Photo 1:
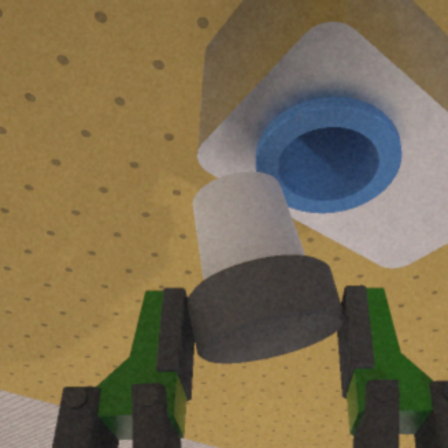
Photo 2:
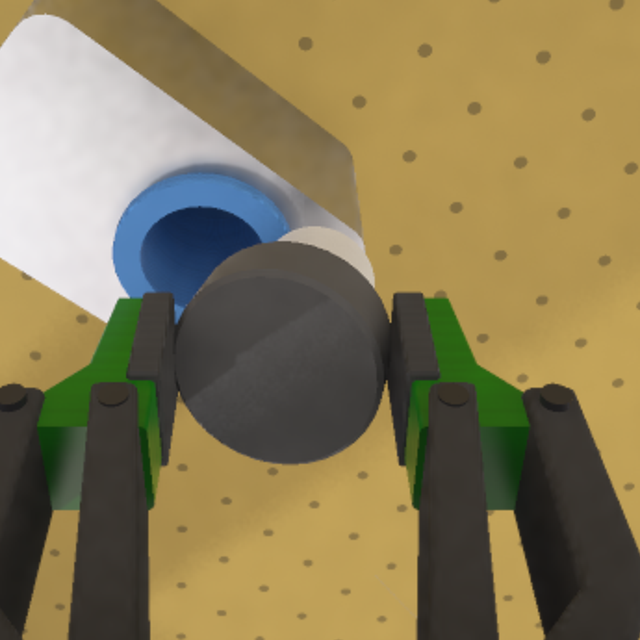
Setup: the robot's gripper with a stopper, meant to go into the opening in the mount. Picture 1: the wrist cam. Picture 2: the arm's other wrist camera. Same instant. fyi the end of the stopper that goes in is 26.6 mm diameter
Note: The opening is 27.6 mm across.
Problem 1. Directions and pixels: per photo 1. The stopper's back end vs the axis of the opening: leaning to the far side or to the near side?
far side

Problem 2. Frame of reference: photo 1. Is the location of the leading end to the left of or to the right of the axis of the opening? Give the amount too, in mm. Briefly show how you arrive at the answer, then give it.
Leading end at [237, 197], opening at [328, 166]
Gap along the axis ≈ 9.4 mm
Pushed straight in, it lands at [237, 171]
Its miss has a component of 90.7 px left
Scale that way ≈ 3.66 px/mm
Offset = 90.7 / 3.66 = 24.8 mm
=> 24.8 mm left

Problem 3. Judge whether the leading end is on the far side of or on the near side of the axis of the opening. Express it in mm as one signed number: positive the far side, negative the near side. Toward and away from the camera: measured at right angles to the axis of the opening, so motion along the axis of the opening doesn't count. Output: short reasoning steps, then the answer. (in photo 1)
Photo 1: leading end at [237, 197], opening at [328, 166]
Photo 2: leading end at [318, 280], opening at [203, 260]
Let g be the gap along the axis, d the offset away from photo 1's camera, and s the offset to the right in photo 1
s ≈ -24.8 mm
In photo 1 it looks 5.2 mm out along the axis: 0.72 g + 0.69 d + 0.08 s = 5.2
In photo 2 it looks 1.0 mm out along the axis: 0.56 g - 0.81 d + 0.15 s = 1.0
Solving: g = 9.4 mm, d = 0.6 mm
=> 0.6

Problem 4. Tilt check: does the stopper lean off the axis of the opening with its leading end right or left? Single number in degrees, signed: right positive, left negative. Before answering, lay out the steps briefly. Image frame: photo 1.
Leading end at [237, 197]
30 mm back along its center line: [262, 301]
If it were straight, that would be at [235, 293]
The difference has a component of 25.8 px right
At about 4.06 px/mm, that's 25.8 / 4.06 = 6.4 mm
Its back end leans asin(6.4 / 30) = 12° that way, so its leading end points left
=> -12
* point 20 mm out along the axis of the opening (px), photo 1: [333, 224]
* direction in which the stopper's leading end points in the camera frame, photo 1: [-0.24, -0.93, 0.27]
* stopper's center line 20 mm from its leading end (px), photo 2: [298, 320]
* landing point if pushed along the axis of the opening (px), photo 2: [316, 255]

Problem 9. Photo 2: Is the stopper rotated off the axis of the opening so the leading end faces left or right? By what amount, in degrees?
13 degrees right
